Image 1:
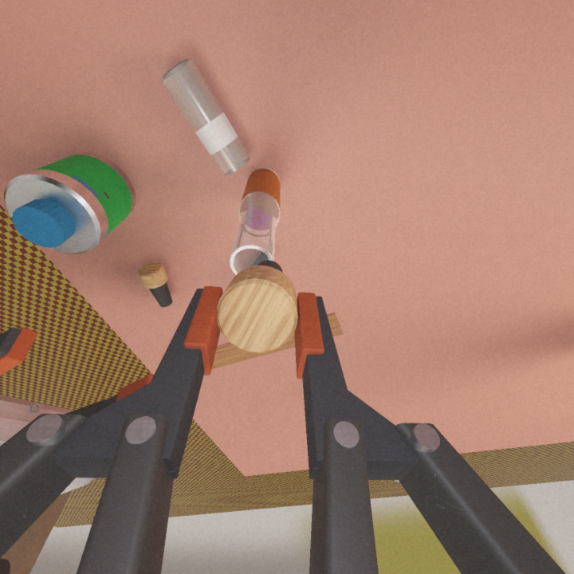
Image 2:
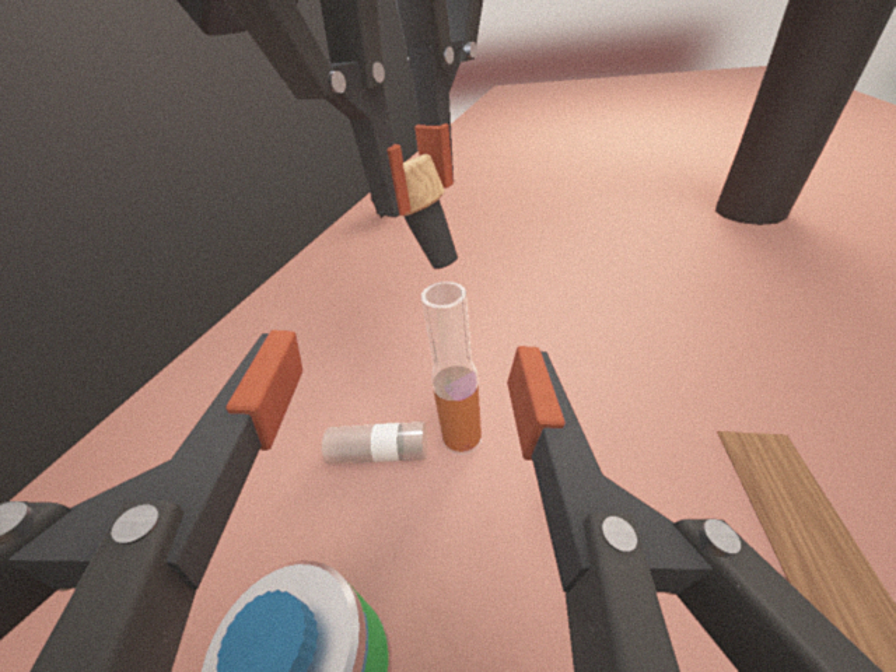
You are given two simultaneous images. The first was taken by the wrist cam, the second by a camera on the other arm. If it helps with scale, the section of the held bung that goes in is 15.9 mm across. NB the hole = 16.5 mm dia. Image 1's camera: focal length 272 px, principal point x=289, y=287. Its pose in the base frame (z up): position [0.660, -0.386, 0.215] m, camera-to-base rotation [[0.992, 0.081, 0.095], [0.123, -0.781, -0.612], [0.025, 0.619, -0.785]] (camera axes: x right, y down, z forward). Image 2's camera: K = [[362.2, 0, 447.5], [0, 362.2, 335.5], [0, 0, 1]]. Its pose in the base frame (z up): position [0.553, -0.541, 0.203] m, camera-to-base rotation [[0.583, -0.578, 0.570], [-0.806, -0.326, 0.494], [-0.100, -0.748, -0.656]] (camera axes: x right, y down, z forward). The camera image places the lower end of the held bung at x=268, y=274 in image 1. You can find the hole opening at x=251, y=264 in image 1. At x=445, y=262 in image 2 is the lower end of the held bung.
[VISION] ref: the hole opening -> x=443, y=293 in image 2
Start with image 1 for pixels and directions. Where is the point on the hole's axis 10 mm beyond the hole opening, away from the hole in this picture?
x=249, y=277
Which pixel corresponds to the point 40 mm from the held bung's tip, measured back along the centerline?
x=257, y=316
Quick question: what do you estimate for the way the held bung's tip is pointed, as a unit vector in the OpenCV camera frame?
[0.00, -0.34, 0.94]
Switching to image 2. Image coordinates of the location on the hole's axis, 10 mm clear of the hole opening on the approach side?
x=440, y=274
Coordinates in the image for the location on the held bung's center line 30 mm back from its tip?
x=415, y=195
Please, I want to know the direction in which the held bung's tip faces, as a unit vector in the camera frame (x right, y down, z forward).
[0.39, 0.77, 0.50]
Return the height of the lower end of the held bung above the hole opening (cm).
1.1 cm
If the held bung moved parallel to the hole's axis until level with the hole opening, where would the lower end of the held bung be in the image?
x=447, y=283
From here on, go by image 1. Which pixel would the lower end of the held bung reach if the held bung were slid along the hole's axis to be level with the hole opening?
x=269, y=260
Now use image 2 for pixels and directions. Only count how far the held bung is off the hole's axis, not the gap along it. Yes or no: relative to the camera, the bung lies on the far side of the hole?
Yes
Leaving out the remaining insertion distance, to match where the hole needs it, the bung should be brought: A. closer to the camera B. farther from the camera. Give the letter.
A
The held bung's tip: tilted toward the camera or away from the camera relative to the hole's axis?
toward
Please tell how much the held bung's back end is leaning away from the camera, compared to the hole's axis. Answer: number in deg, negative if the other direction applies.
9
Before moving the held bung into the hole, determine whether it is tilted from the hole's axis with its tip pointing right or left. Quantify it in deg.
right, 16°
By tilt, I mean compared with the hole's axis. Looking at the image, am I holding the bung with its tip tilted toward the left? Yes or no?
No
